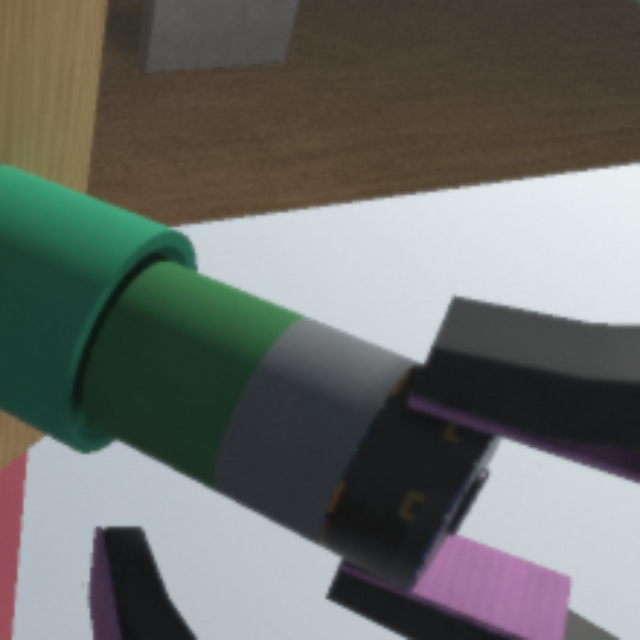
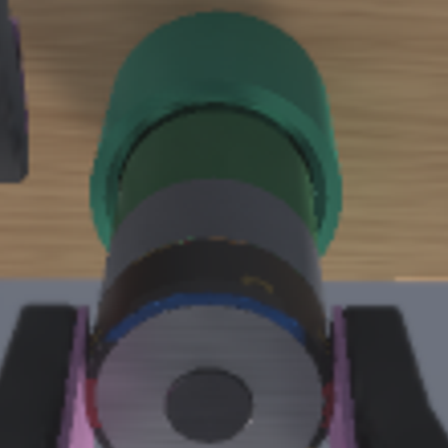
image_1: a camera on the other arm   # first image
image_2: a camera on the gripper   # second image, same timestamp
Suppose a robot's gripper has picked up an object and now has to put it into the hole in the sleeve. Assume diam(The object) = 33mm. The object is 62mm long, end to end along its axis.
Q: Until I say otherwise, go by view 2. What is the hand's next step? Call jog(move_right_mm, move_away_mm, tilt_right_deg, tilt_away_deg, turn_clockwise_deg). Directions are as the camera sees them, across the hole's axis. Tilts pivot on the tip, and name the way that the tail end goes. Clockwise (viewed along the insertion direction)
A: jog(0.0, 0.0, 0, 0, 0)
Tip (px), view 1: (133, 347)
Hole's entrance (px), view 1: (133, 346)
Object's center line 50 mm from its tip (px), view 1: (395, 468)
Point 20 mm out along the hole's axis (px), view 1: (229, 391)
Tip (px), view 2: (215, 199)
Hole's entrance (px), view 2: (215, 199)
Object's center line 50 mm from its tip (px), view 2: (210, 357)
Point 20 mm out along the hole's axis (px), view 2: (213, 254)
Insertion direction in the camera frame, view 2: [-0.03, -0.46, 0.89]
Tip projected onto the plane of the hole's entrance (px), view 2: (215, 199)
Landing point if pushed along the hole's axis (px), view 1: (133, 346)
